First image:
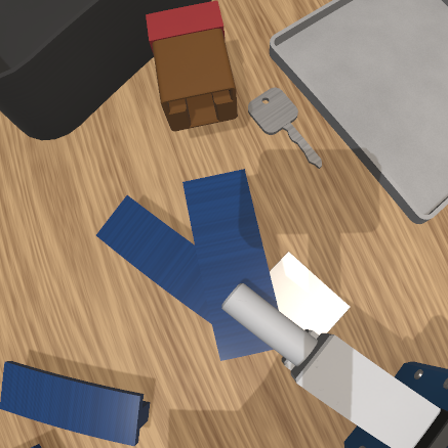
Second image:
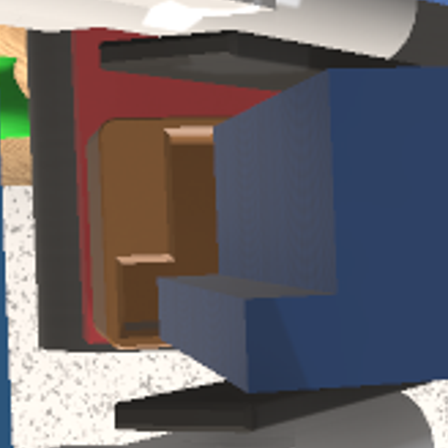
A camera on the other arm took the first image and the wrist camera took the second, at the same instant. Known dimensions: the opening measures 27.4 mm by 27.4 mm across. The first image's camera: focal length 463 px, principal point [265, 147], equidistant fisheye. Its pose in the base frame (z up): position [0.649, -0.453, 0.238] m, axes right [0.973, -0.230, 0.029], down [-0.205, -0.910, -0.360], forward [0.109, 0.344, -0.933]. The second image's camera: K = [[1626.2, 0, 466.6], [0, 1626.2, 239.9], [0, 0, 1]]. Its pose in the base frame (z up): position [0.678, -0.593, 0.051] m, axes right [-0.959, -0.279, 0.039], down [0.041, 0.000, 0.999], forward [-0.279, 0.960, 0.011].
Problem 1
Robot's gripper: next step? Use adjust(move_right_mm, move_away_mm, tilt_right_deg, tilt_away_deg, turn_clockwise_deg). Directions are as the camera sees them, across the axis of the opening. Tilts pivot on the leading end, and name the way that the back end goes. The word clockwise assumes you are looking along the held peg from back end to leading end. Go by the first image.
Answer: adjust(0.3, 0.2, 0, 0, 0)
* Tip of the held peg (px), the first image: [215, 184]
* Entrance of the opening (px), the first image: [201, 111]
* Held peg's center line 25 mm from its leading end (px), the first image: [228, 241]
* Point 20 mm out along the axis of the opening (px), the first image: [209, 151]
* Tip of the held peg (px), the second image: [260, 229]
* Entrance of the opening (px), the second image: [219, 229]
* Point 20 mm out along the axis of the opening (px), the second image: [239, 228]
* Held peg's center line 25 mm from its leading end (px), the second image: [297, 228]
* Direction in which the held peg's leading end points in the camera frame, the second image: [-0.28, 0.00, 0.96]
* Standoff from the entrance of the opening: 35 mm
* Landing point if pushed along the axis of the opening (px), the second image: [221, 231]
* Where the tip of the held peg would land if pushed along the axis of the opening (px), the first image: [200, 111]
